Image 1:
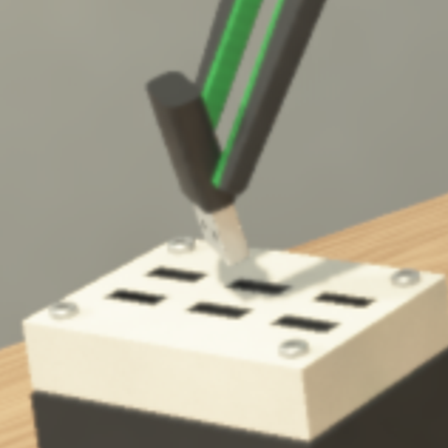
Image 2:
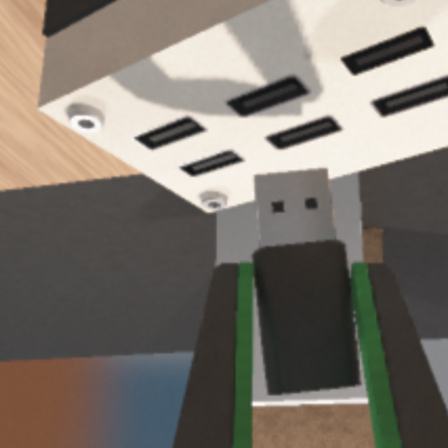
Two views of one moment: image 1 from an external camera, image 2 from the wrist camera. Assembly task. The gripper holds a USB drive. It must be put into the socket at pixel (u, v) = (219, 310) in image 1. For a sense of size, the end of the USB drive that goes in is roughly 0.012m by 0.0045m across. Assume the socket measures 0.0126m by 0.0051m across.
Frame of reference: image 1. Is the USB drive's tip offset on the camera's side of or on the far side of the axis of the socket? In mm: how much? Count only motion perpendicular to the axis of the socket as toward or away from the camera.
4 mm to the far side

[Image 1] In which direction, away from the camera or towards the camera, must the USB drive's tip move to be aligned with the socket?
Towards

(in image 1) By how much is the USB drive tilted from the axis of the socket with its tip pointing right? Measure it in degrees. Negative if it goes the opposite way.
11

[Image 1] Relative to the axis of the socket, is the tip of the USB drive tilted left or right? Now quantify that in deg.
11° right

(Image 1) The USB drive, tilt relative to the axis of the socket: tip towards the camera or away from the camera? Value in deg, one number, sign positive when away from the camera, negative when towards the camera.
10

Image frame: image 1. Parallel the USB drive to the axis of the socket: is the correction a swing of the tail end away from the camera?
Yes

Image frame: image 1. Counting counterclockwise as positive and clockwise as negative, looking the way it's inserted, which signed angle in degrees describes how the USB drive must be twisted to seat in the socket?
32°

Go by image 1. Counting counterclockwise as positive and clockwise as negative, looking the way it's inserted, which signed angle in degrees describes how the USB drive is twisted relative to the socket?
-32°
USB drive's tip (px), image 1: [228, 249]
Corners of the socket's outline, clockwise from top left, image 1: [183, 311], [200, 301], [254, 309], [237, 319]
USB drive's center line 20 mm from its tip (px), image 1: [197, 158]
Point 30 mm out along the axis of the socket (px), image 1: [199, 156]
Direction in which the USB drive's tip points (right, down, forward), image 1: [0.26, 0.86, 0.45]
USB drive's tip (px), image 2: [289, 173]
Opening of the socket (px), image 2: [303, 133]
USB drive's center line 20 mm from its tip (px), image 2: [303, 295]
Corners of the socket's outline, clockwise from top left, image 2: [264, 137], [329, 115], [342, 129], [279, 150]
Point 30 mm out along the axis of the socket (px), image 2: [307, 298]
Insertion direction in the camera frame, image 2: [0.00, -0.96, 0.30]
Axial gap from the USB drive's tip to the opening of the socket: 10 mm
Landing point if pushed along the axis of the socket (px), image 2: [288, 119]
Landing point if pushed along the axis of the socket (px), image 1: [235, 300]
